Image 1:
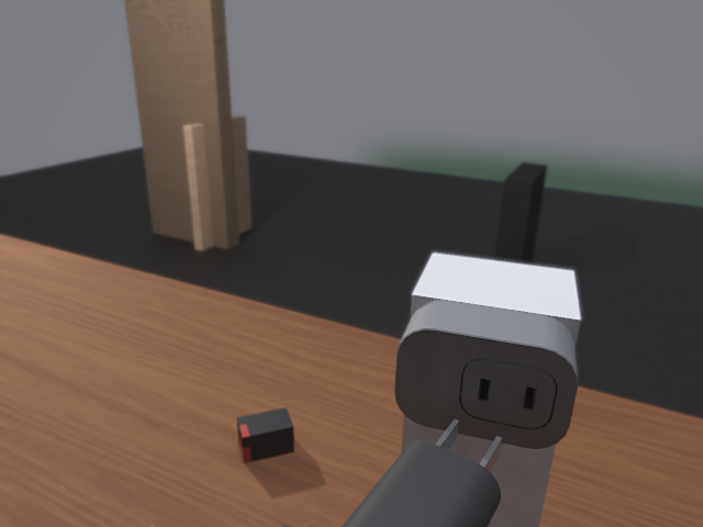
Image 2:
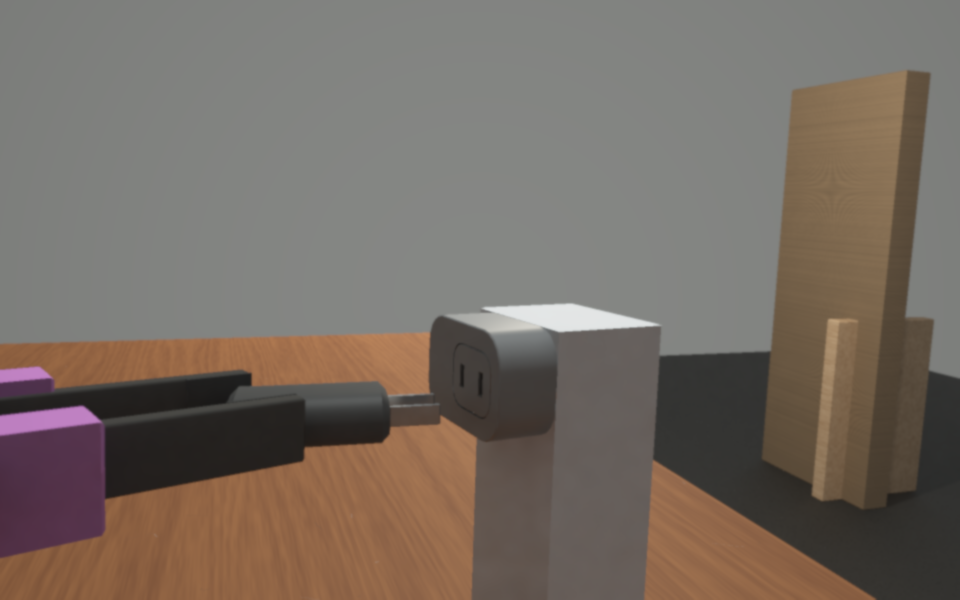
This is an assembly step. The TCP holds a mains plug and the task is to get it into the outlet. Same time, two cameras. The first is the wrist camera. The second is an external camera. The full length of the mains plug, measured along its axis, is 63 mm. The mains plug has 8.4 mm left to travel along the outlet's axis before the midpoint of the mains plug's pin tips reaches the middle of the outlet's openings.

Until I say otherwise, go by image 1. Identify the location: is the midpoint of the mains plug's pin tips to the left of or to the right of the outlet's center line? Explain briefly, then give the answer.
Leading end at [477, 436], outlet at [506, 394]
Gap along the axis ≈ 8.4 mm
Pushed straight in, it lands at [480, 418]
Its miss has a component of 23.3 px to the left
Scale that way ≈ 3.56 px/mm
Offset = 23.3 / 3.56 = 6.5 mm
Final answer: Left
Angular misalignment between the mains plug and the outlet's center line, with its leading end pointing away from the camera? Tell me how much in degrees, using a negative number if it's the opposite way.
-1
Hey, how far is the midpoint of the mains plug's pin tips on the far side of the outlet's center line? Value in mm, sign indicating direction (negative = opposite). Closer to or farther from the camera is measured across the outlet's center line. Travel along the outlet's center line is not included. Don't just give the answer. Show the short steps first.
Image 1: leading end at [477, 436], outlet at [506, 394]
Image 2: leading end at [437, 408], outlet at [470, 380]
Let g be the gap along the axis, d the offset away from image 1's camera, and s the offset to the right in image 1
s ≈ -6.5 mm
In image 1 it looks 12.8 mm out along the axis: 0.56 g + 0.83 d + 0.03 s = 12.8
In image 2 it looks 11.4 mm out along the axis: 0.9 g + 0.11 d - 0.43 s = 11.4
Solving: g = 8.3 mm, d = 10.0 mm
Final answer: 10.0
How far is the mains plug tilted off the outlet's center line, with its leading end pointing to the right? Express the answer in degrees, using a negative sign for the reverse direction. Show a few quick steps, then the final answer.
Leading end at [477, 436]
30 mm back along its center line: [430, 506]
If it were straight, that would be at [464, 516]
The difference has a component of 35.7 px to the left
At about 4.3 px/mm, that's 35.7 / 4.3 = 8.3 mm
Its tail end leans asin(8.3 / 30) = 16° that way, so its leading end points to the right
Final answer: 16
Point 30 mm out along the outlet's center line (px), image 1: [499, 465]
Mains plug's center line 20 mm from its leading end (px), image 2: [373, 411]
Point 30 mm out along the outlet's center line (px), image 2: [380, 388]
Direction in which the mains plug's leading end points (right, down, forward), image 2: [0.98, -0.02, 0.20]
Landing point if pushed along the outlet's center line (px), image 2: [460, 405]
